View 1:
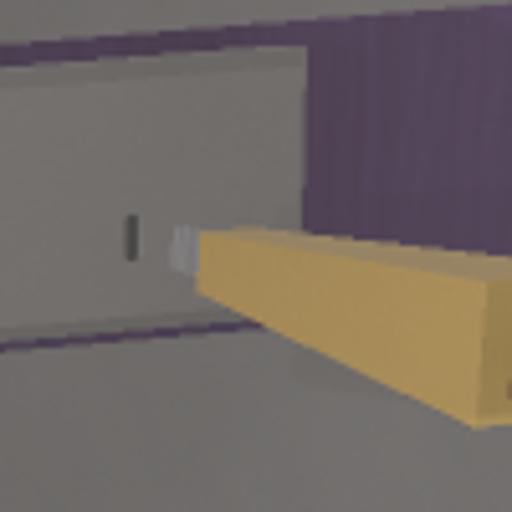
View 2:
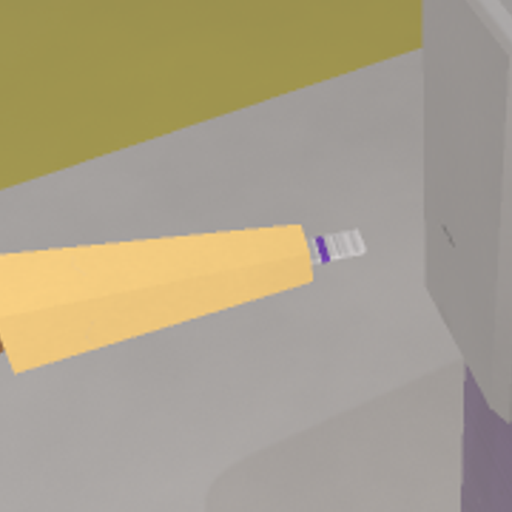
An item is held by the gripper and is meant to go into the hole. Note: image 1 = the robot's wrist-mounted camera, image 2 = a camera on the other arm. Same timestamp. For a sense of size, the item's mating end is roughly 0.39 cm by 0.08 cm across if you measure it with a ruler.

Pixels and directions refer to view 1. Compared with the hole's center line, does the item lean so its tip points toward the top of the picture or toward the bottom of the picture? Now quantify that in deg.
4° up
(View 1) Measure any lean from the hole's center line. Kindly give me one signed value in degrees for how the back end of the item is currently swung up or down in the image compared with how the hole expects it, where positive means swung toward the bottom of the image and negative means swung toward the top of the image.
+4°
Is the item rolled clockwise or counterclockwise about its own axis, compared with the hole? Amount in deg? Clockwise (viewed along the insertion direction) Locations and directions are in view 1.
Can't tell exactly from this view: somewhere between 22° clockwise and 7° counterclockwise. A closer look or another angle would help.
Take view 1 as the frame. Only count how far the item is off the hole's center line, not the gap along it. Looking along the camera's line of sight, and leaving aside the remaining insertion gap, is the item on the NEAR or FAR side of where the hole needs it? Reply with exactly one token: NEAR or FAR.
NEAR
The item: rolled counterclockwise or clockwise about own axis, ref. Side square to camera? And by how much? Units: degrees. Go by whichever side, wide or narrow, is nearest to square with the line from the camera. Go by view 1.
Can't tell exactly from this view: somewhere between 5° clockwise and 24° counterclockwise. A closer look or another angle would help.
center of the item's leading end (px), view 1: (176, 246)
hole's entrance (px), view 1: (132, 237)
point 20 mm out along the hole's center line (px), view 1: (282, 261)
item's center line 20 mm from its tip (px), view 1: (344, 293)
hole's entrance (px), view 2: (446, 232)
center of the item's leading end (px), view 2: (362, 241)
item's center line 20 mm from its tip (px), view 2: (178, 278)
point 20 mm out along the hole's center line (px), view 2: (275, 277)
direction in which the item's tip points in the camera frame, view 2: [0.95, -0.20, 0.22]
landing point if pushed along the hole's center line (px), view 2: (447, 219)
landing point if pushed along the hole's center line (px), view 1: (107, 235)
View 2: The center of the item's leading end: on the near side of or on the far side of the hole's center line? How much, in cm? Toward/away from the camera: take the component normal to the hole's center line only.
0.19 cm to the near side
